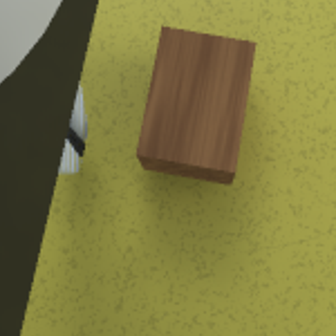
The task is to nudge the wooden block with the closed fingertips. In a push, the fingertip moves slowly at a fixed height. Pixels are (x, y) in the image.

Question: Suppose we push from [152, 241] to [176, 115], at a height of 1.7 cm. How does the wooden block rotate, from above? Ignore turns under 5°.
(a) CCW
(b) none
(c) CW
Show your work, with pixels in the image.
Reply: In the image, it goes mostly up.
The center of mass is at [197, 108].
The push's line passes left of the center of mass.
Pushing up, left of the center of mass, turns it clockwise.
Answer: c
